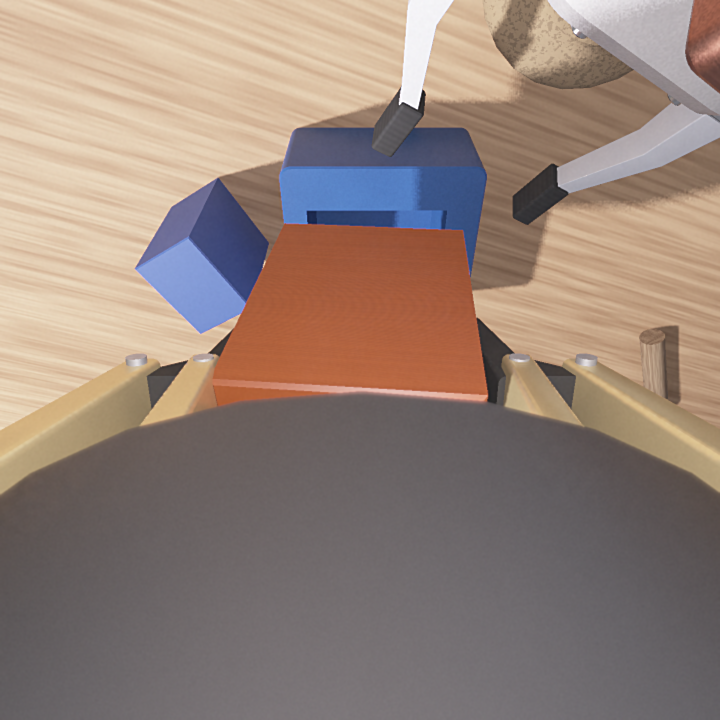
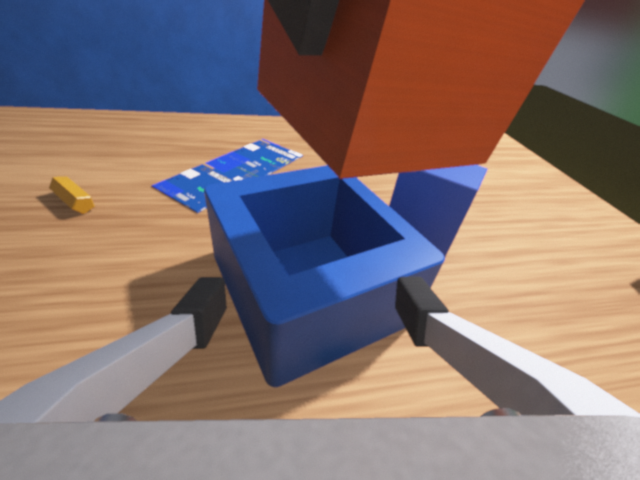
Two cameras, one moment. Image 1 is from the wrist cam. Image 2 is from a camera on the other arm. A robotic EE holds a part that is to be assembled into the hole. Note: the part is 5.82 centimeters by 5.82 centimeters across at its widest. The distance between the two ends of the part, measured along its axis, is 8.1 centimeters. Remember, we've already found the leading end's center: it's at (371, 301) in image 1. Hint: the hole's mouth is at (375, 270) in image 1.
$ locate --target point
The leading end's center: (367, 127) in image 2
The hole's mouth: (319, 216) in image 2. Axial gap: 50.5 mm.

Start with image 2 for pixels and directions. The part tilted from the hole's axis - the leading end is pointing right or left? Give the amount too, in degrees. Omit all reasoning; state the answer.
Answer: Left, 6.1°
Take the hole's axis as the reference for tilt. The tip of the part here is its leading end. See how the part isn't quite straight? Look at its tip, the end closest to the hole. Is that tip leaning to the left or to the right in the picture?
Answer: Left
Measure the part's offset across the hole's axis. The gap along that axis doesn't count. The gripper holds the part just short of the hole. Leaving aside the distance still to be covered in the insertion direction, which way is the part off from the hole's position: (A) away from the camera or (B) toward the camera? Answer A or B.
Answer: B
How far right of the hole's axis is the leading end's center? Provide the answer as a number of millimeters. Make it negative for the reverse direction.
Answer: 13
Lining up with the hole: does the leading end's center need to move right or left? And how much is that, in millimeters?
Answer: Left, 13 mm
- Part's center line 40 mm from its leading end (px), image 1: (362, 371)
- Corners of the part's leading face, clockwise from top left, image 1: (288, 224), (459, 231), (442, 366), (300, 358)
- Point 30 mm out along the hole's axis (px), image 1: (376, 310)
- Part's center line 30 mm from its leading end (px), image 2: (398, 26)
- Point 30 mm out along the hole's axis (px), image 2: (326, 158)
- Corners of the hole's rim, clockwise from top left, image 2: (239, 195), (339, 176), (405, 239), (287, 276)
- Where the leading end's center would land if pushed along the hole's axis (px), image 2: (344, 239)
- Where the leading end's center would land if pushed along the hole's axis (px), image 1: (369, 233)
